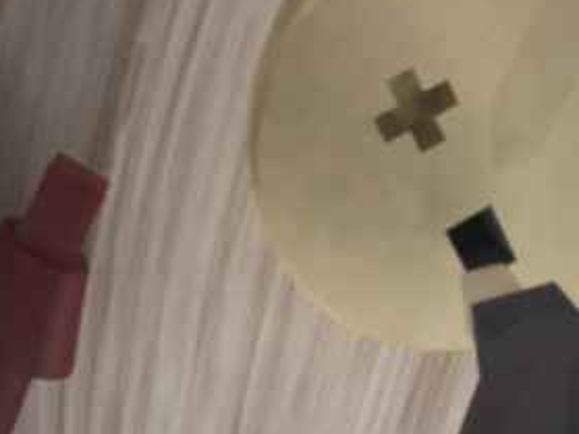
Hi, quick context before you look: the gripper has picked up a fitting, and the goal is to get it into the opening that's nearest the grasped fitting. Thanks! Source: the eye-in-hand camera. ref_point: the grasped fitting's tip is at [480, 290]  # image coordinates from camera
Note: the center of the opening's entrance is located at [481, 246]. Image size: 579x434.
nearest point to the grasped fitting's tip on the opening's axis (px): [509, 277]
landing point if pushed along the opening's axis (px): [455, 258]
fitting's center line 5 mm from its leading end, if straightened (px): [493, 308]

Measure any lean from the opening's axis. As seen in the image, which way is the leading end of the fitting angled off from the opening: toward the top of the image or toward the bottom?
top

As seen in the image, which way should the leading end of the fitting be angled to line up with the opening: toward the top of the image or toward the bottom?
bottom
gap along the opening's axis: 0.011 m
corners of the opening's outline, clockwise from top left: [446, 231], [490, 206], [515, 260], [474, 285]

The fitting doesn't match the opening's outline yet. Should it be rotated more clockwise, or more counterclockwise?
It should be rotated more counterclockwise.

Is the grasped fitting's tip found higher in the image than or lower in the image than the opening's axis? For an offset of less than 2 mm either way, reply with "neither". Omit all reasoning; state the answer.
neither

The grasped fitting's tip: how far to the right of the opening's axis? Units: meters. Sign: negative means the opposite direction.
-0.004

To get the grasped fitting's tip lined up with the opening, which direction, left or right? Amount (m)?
right, 0.004 m
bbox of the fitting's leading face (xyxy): [461, 264, 498, 316]
